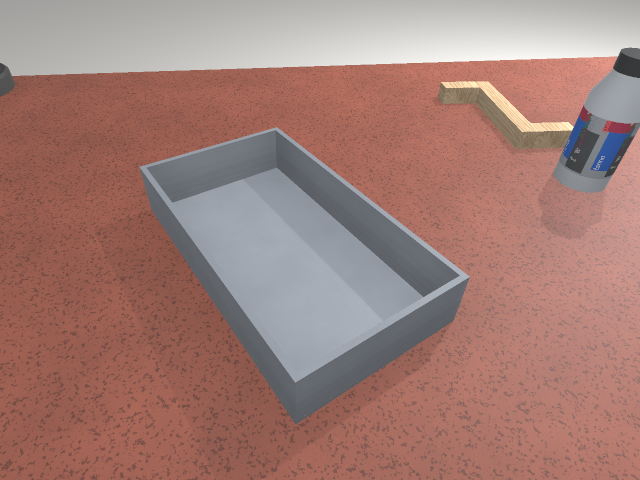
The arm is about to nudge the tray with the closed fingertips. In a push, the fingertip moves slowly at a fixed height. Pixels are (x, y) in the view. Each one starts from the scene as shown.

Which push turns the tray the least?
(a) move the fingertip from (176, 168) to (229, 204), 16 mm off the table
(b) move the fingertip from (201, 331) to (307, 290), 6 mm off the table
(a)

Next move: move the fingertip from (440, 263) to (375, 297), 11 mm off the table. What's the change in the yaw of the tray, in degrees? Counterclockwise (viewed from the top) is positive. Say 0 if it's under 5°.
-18

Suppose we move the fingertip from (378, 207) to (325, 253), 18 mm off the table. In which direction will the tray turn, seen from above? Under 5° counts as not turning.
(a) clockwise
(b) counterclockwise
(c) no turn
a

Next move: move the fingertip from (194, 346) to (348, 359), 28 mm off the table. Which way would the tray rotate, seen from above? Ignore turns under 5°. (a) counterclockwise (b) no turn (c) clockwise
a

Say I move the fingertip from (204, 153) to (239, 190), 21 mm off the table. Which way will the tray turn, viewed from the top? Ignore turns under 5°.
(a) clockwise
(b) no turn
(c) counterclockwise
b

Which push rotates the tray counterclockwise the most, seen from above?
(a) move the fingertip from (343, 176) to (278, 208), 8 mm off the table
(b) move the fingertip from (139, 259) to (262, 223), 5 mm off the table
(a)
